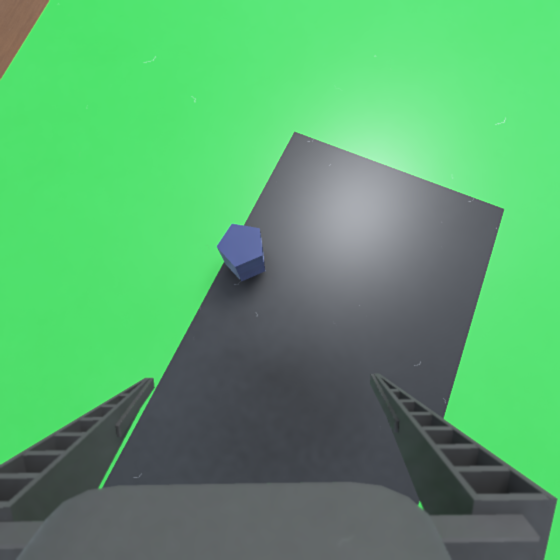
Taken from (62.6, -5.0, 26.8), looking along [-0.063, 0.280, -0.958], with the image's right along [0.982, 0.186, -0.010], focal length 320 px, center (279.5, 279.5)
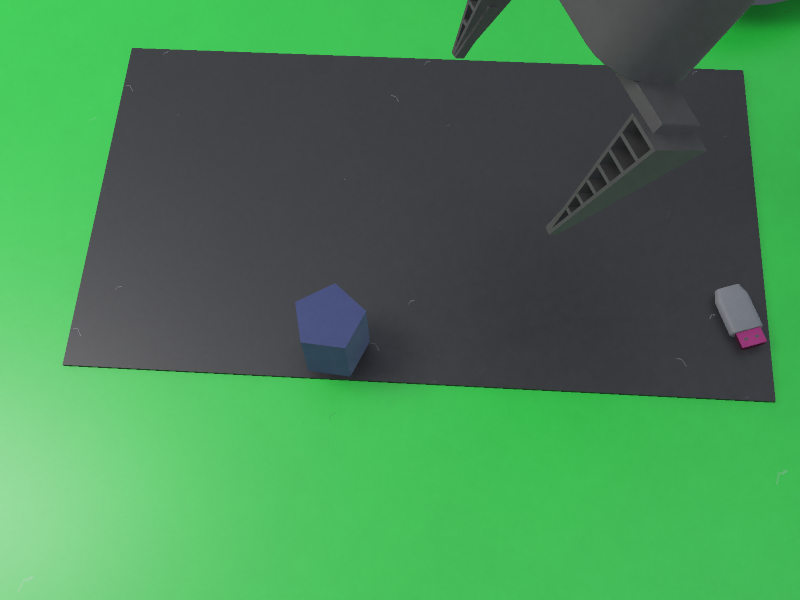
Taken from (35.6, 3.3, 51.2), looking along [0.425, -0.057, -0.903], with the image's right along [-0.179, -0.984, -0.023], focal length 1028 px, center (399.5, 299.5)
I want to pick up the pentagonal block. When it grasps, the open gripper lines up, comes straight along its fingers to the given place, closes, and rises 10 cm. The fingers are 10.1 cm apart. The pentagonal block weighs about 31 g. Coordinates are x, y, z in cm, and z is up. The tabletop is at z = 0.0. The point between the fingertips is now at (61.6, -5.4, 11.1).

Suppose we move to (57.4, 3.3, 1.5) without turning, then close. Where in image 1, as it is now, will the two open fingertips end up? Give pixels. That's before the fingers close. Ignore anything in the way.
(181, 264) and (301, 261)

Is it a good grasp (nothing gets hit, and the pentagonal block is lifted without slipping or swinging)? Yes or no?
Yes

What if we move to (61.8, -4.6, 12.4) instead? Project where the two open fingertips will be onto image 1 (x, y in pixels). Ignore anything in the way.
(153, 364) and (384, 360)

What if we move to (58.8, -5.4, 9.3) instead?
(115, 371) and (306, 367)

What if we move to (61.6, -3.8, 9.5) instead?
(175, 350) and (365, 347)

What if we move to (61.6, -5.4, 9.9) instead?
(164, 382) and (363, 378)

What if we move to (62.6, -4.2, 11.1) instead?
(180, 360) and (391, 357)

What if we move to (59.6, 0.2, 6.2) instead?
(177, 289) and (328, 286)

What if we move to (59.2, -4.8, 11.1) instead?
(109, 360) and (320, 357)

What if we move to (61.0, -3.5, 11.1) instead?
(153, 339) and (361, 335)
